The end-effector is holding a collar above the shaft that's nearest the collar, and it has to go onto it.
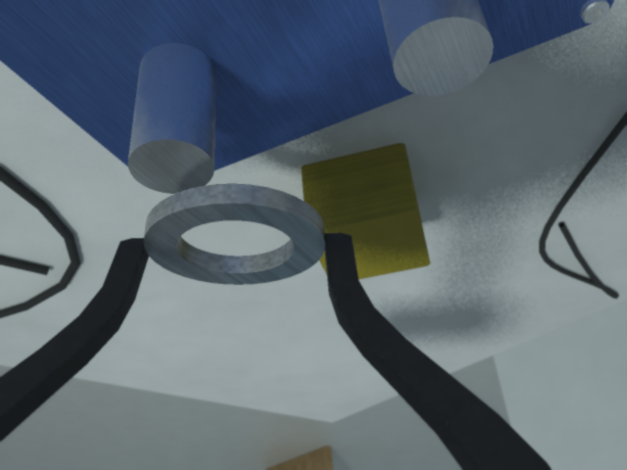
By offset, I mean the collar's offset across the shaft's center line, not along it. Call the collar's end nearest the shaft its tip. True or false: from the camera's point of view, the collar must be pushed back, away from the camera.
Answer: False

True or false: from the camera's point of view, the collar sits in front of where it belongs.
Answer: False

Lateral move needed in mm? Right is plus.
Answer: -14.9 mm

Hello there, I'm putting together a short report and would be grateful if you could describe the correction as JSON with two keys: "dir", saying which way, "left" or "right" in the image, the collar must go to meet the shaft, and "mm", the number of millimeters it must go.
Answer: {"dir": "left", "mm": 14.9}

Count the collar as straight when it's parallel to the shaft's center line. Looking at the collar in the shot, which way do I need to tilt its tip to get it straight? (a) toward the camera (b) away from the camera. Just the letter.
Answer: b
